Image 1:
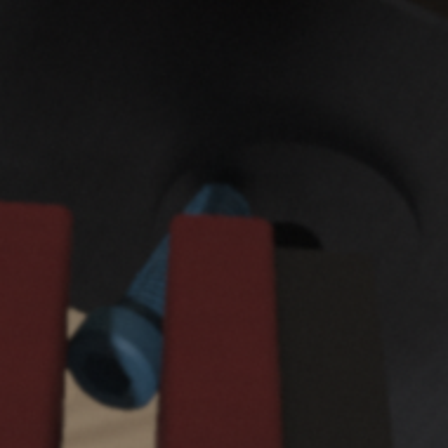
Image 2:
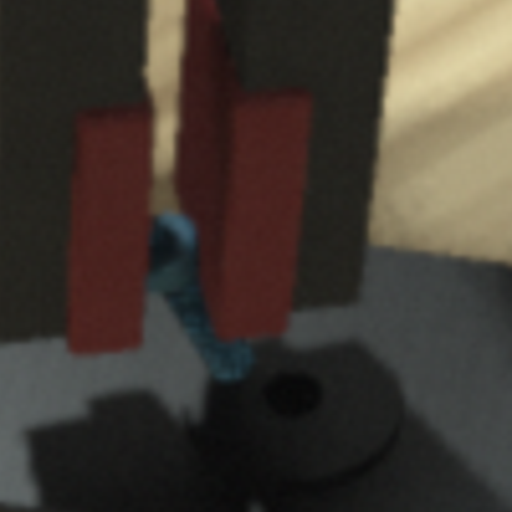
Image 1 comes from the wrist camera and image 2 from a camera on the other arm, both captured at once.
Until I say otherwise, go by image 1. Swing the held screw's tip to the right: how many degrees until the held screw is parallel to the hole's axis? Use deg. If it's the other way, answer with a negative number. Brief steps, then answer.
Tip at (224, 207)
10 mm back along its center line: (160, 297)
If it were straight, that would be at (213, 306)
The difference has a component of 53.8 px to the left
At about 16.0 px/mm, that's 53.8 / 16.0 = 3.4 mm
Its rear end leans asin(3.4 / 10) = 20° that way, so its tip points to the right
Answer: -20

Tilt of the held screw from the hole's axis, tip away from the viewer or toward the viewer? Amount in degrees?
Toward, 2 degrees

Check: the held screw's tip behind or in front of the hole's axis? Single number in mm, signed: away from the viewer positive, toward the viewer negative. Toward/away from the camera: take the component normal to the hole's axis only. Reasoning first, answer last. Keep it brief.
Image 1: tip at (224, 207), hole at (285, 250)
Image 2: tip at (231, 362), hole at (292, 393)
Let g be the gap along the axis, d the offset away from image 1's camera, and s the offset to the right in image 1
s ≈ -4.3 mm
In image 1 it looks -2.6 mm out along the axis: 0.63 g + 0.77 d + 0.02 s = -2.6
In image 2 it looks 2.6 mm out along the axis: 0.65 g - 0.74 d + 0.18 s = 2.6
Solving: g = 0.8 mm, d = -3.9 mm
Answer: -3.9
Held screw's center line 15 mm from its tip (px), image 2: (168, 261)
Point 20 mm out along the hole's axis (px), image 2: (292, 228)
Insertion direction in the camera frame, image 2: [0.06, 0.71, 0.70]
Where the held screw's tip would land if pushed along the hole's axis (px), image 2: (231, 368)
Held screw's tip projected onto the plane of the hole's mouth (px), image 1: (225, 200)
